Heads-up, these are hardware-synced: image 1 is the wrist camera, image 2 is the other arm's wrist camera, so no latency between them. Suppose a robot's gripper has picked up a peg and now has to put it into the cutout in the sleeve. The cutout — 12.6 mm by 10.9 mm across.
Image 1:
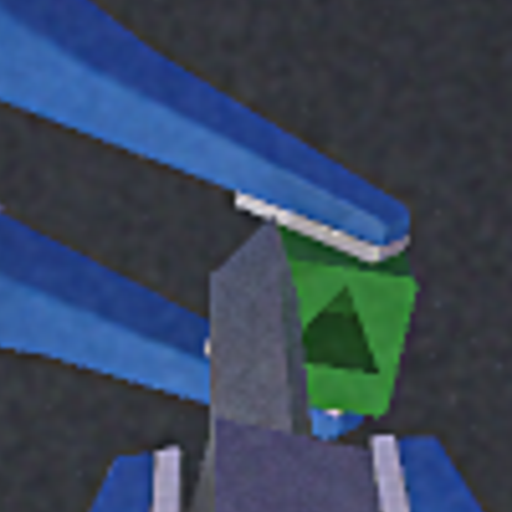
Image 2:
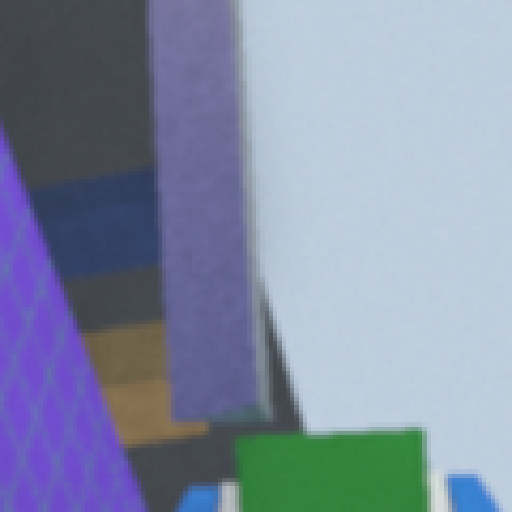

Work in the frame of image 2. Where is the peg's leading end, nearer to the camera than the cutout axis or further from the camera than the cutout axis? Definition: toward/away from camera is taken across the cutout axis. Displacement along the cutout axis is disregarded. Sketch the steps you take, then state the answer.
Image 2: leading end at (233,416), cutout at (331,448)
Image 1: leading end at (260,261), cutout at (333,339)
Let g be the gap along the axis, d the offset away from image 2's camera, and s the offset to the right in image 2
s ≈ -9.2 mm
In image 2 it looks 3.6 mm out along the axis: 0.98 g - 0.2 d - 0.01 s = 3.6
In image 1 it looks -6.2 mm across the axis (right is positive): 0.93 d - 0.36 s = -6.2
Solving: g = 1.5 mm, d = -10.2 mm
Answer: nearer
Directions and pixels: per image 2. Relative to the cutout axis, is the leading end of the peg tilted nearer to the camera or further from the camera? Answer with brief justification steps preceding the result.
Leading end at (233,416)
30 mm back along its center line: (214,117)
If it were straight, that would be at (222,121)
The difference has a component of 4.9 px nearer to the camera
At about 4.11 px/mm, that's 4.9 / 4.11 = 1.2 mm
Its back end leans asin(1.2 / 30) = 2° that way, so its leading end points further from the camera
Answer: further
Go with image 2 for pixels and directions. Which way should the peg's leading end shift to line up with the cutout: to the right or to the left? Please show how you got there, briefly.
Leading end at (233,416), cutout at (331,448)
Gap along the axis ≈ 1.5 mm
Pushed straight in, it lands at (234,432)
Its miss has a component of 95.5 px to the left
Scale that way ≈ 10.33 px/mm
Offset = 95.5 / 10.33 = 9.2 mm
Answer: right
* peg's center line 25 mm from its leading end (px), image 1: (266,352)
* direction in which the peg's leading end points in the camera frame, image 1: [-0.01, -0.36, 0.93]
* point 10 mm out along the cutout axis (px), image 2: (325,352)
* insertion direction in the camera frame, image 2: [0.05, 0.95, -0.29]
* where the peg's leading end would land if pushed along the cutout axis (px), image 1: (260,256)
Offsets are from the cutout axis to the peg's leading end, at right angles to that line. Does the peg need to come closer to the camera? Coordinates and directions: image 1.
No.
